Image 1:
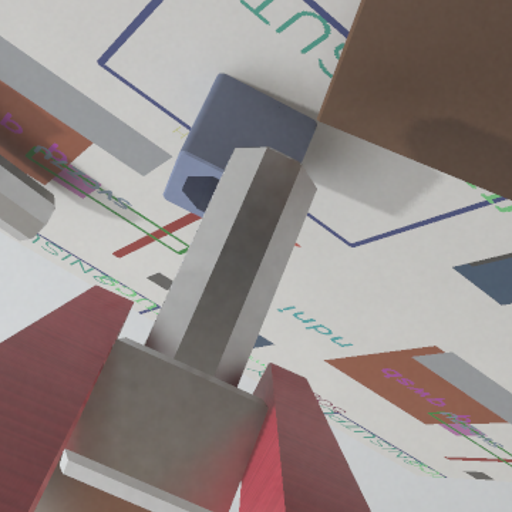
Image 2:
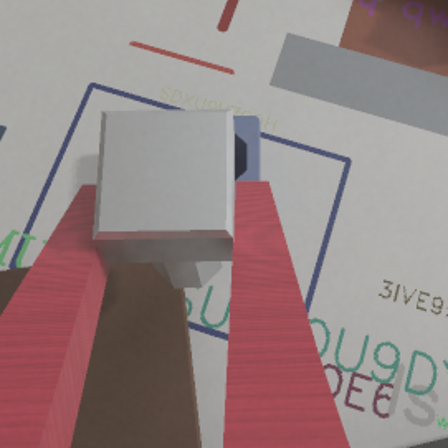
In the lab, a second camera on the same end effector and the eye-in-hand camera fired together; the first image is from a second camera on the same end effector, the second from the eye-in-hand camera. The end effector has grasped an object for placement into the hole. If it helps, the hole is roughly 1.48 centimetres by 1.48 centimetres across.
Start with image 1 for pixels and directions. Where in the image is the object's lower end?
(272, 173)
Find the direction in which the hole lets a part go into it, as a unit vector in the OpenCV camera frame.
[0.35, -0.86, 0.36]
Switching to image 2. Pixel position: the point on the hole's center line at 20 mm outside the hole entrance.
(210, 124)
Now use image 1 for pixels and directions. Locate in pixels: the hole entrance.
(220, 200)
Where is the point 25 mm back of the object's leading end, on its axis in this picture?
(214, 307)
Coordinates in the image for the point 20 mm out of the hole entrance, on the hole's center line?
(178, 291)
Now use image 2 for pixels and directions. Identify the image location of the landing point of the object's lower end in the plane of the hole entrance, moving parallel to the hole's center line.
(190, 258)
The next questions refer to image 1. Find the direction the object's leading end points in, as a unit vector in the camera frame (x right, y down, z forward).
[0.35, -0.86, 0.36]
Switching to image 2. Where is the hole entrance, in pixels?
(215, 157)
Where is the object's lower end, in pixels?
(189, 254)
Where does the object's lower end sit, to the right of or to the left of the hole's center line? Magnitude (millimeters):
Left, 10 mm
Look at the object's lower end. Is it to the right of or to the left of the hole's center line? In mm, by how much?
Left, 10 mm
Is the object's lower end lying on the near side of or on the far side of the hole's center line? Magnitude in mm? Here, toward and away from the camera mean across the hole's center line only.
Near side, 22 mm
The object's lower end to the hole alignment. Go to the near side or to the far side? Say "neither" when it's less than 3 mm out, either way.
Far side
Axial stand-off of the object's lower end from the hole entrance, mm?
4 mm
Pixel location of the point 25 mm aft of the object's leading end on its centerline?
(179, 222)
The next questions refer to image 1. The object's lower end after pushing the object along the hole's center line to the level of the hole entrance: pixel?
(280, 155)
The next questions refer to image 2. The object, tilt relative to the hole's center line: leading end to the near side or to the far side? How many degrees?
0°
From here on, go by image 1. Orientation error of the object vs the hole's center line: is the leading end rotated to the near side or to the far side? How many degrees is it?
0°
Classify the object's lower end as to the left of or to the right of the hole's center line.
Right
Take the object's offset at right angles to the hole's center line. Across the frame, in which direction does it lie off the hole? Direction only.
right
